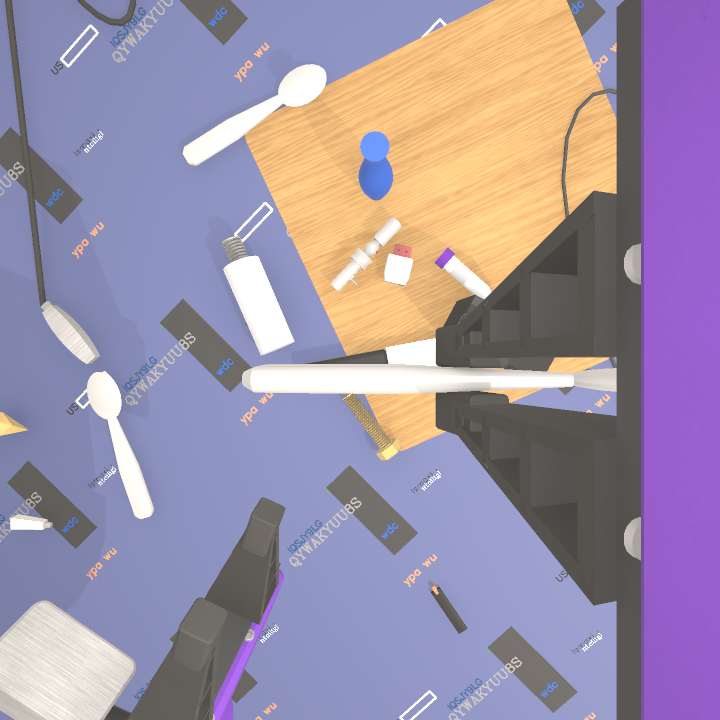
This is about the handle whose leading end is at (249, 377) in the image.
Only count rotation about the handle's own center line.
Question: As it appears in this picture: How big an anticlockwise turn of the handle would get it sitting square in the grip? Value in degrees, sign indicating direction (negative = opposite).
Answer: -4
